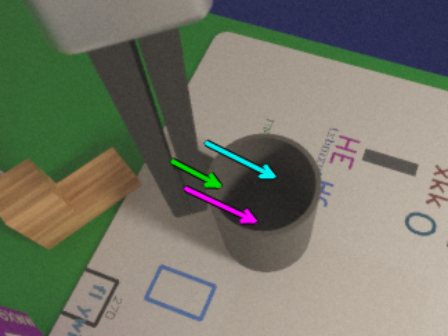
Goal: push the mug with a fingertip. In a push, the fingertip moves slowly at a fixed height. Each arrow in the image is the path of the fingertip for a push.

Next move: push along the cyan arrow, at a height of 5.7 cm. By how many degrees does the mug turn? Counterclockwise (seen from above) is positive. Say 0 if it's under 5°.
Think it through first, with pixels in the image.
The push goes from [206, 143] to [273, 176].
In the image, it goes mostly right.
The center of mass is at [258, 208]. Projected to the push's height, it's at [256, 194].
The push's line passes above the center of mass.
Pushing right, above the center of mass, turns it clockwise.
Answer: -32
